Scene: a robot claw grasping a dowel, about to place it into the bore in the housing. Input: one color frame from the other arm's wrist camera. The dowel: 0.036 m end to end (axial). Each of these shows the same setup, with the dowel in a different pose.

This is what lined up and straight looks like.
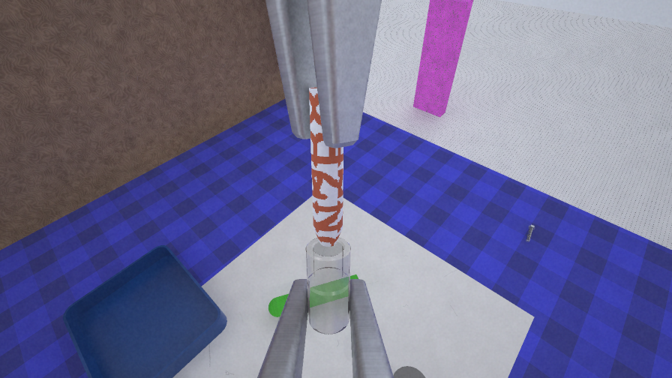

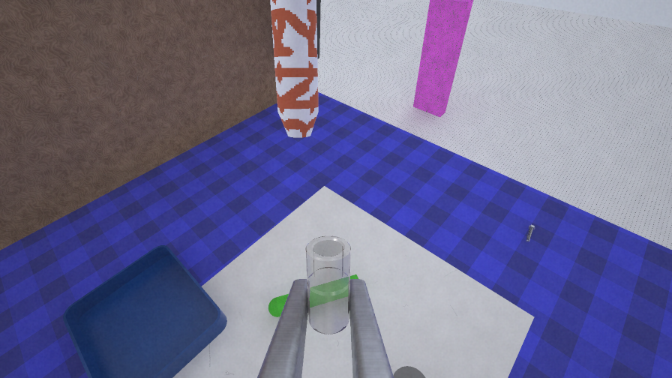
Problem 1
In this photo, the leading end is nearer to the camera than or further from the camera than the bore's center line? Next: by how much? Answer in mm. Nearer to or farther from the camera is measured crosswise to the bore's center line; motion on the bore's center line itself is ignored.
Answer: Nearer, 9.5 mm
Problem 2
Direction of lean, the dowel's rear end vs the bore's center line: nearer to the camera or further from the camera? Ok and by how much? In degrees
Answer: 0°
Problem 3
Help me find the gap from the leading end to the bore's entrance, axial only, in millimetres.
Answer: 29.6 mm

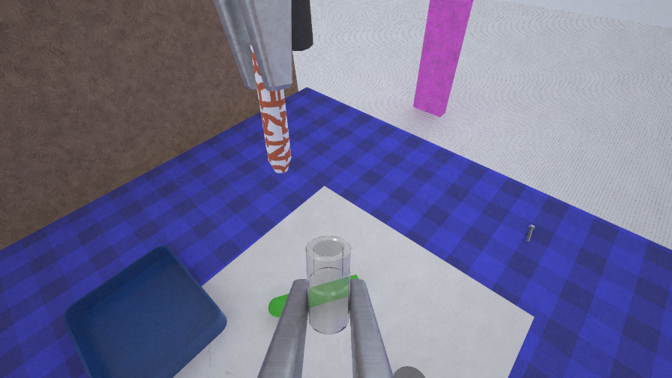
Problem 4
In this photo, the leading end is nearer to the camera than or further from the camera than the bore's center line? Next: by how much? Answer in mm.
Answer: Further, 28.4 mm
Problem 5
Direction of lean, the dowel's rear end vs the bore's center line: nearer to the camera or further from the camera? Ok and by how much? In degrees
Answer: Nearer, 11°
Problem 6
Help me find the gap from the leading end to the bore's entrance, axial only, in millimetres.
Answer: 11.4 mm

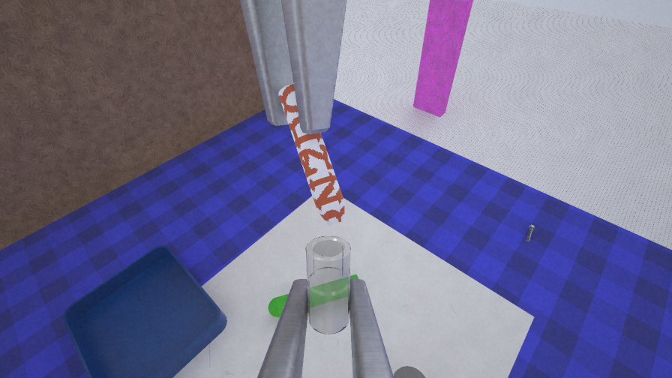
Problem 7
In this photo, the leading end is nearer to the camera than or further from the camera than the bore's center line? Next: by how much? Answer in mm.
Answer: Further, 1.7 mm
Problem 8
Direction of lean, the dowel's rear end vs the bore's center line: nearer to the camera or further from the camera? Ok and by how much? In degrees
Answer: Further, 28°
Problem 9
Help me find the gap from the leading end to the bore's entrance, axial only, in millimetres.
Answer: 5.6 mm

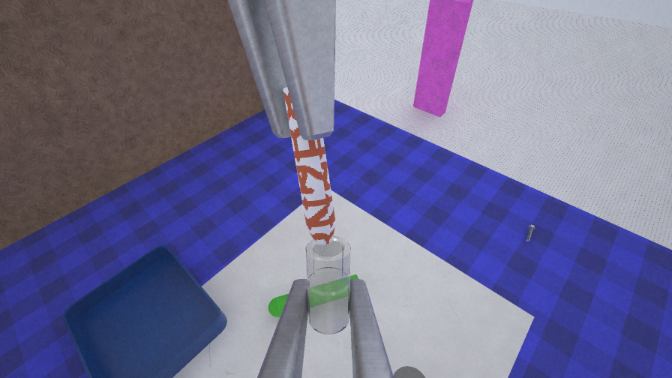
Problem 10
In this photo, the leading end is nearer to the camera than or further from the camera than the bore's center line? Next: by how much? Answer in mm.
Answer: Nearer, 0.7 mm
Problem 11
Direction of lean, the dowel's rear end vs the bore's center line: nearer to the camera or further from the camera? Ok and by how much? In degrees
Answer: Further, 9°
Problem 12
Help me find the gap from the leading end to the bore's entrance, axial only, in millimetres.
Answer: 2.0 mm

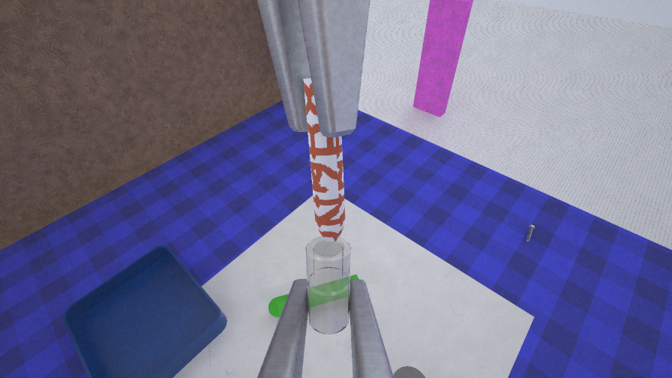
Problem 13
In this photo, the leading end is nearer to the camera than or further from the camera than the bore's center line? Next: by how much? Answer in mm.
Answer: Nearer, 1.1 mm
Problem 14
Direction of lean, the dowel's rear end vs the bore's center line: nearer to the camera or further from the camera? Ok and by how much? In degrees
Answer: Further, 1°
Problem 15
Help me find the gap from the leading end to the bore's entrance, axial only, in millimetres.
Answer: 3.2 mm

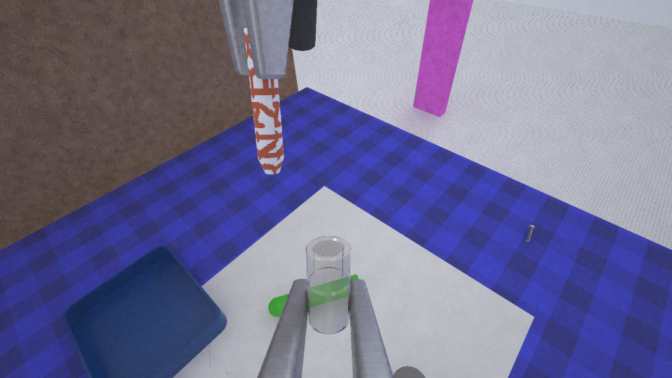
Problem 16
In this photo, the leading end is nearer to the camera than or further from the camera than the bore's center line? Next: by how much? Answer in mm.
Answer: Further, 19.0 mm
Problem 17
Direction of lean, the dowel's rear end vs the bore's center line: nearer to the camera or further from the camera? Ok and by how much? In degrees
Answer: Further, 1°
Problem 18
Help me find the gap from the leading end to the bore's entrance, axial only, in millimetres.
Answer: 13.8 mm
